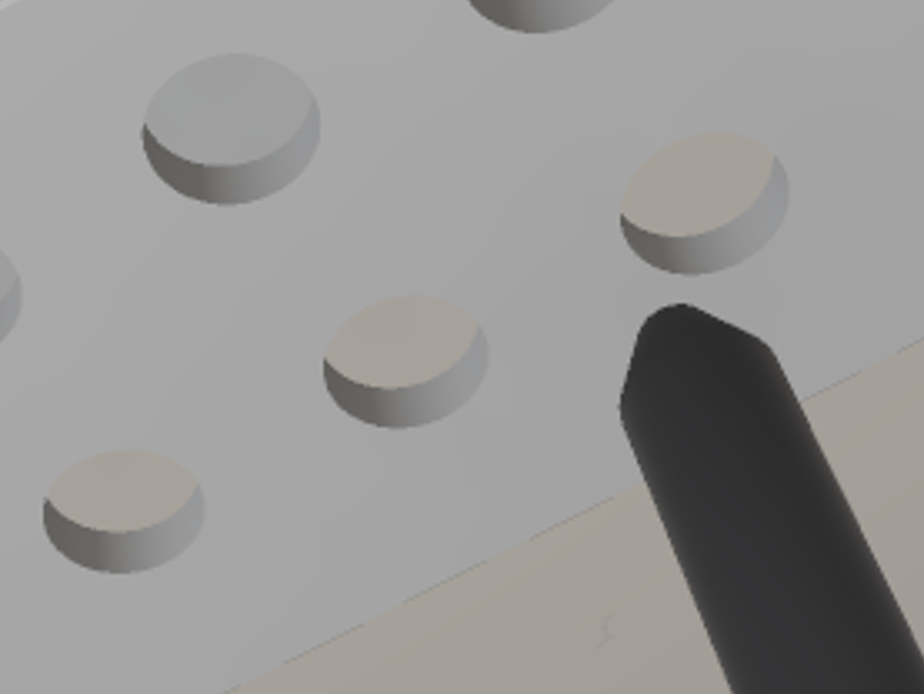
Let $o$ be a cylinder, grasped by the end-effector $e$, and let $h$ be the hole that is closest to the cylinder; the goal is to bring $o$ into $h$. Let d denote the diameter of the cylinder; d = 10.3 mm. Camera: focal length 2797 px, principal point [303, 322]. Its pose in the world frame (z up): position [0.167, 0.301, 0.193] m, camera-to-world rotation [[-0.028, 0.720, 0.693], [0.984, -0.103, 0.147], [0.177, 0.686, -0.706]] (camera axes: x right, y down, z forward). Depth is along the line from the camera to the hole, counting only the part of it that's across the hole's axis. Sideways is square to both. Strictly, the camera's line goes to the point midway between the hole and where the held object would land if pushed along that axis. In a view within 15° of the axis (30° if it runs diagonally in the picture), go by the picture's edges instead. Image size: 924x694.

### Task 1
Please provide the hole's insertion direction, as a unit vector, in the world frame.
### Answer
[0.12, 0.07, -0.99]
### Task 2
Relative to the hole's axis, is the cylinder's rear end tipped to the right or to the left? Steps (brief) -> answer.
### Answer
Tip at [673, 334]
30 mm back along its center line: [822, 664]
If it were straight, that would be at [790, 666]
The difference has a component of 30.4 px to the right
At about 18.51 px/mm, that's 30.4 / 18.51 = 1.6 mm
Its rear end leans asin(1.6 / 30) = 3° that way, so its tip points to the left
Answer: Right
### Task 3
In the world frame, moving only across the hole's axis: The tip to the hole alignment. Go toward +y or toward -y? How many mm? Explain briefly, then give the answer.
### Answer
Move to the right ≈ 4.6 mm, along [-0.37, 0.93, 0.02]
Move away from the viewer ≈ -4.5 mm, along [0.92, 0.36, 0.14]
y: 4.6 × 0.93 + -4.5 × 0.36 = 2.7 mm
Answer: +y, 2.7 mm
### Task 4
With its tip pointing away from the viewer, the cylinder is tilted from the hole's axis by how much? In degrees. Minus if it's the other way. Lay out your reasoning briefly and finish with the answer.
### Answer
Tip at [673, 334]
30 mm back along its center line: [822, 664]
If it were straight, that would be at [790, 666]
The difference has a component of 9.8 px away from the viewer
At about 12.77 px/mm, that's 9.8 / 12.77 = 0.8 mm
Its rear end leans asin(0.8 / 30) = 2° that way, so its tip points toward the viewer
Answer: -2
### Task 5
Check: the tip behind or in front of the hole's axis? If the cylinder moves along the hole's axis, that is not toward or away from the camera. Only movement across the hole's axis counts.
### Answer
Behind
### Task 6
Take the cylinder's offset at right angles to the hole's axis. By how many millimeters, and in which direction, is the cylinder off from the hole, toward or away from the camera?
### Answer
4.5 mm away from the camera
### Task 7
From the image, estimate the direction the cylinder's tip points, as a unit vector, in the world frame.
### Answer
[0.12, 0.01, -0.99]
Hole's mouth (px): [704, 205]
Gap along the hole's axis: 5.5 mm
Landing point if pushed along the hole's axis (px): [655, 282]
